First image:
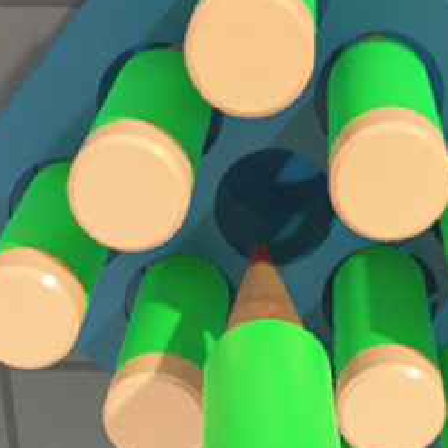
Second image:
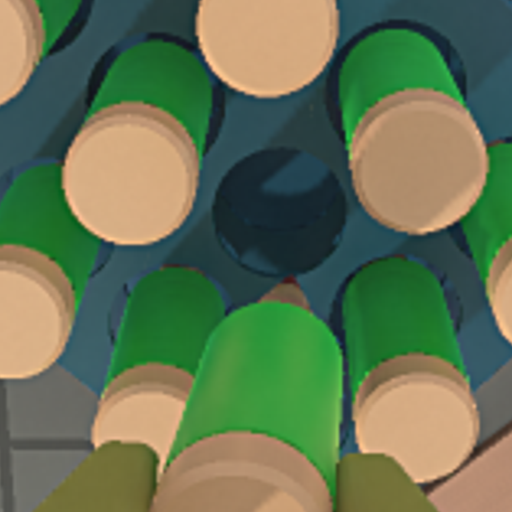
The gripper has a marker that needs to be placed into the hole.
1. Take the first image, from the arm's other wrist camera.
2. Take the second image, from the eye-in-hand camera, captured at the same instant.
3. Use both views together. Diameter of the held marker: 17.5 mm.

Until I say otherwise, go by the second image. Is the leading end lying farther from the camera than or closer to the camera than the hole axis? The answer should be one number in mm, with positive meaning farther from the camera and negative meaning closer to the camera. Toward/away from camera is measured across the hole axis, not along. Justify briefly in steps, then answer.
The second image: leading end at (290, 281), hole at (279, 214)
The first image: leading end at (260, 250), hole at (275, 208)
Let g be the gap along the axis, d the offset away from the second image's camera, and s the offset to the right in the second image
s ≈ 1.6 mm
In the second image it looks 9.9 mm out along the axis: 0.31 g + 0.95 d - 0.01 s = 9.9
In the first image it looks 6.9 mm out along the axis: 0.35 g - 0.93 d + 0.1 s = 6.9
Solving: g = 25.2 mm, d = 2.2 mm
Answer: 2.2
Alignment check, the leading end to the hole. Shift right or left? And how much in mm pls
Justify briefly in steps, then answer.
Leading end at (290, 281), hole at (279, 214)
Gap along the axis ≈ 25.1 mm
Pushed straight in, it lands at (289, 227)
Its miss has a component of 9.6 px right
Scale that way ≈ 6.06 px/mm
Offset = 9.6 / 6.06 = 1.6 mm
Answer: 1.6 mm left
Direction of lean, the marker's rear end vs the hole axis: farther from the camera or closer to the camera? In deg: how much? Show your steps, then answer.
If it were straight, the marker would be seen about 21° from end-on
It's seen about 17° from end-on
Its rear end leans 21 - 17 = 4° closer to the camera, so its leading end points farther from the camera
Answer: 4° closer
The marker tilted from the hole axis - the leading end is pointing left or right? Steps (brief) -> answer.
Leading end at (290, 281)
50 mm back along its center line: (265, 405)
If it were straight, that would be at (293, 432)
The difference has a component of 27.6 px left
At about 8.57 px/mm, that's 27.6 / 8.57 = 3.2 mm
Its rear end leans asin(3.2 / 50) = 4° that way, so its leading end points right
Answer: Right
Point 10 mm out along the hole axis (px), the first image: (273, 229)
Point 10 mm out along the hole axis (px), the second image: (279, 234)
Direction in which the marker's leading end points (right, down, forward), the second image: [0.10, -0.41, 0.91]
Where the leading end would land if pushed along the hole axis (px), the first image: (265, 196)
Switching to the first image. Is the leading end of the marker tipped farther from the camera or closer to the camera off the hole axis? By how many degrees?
4° closer
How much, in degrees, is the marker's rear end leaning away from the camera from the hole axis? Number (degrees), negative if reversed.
4
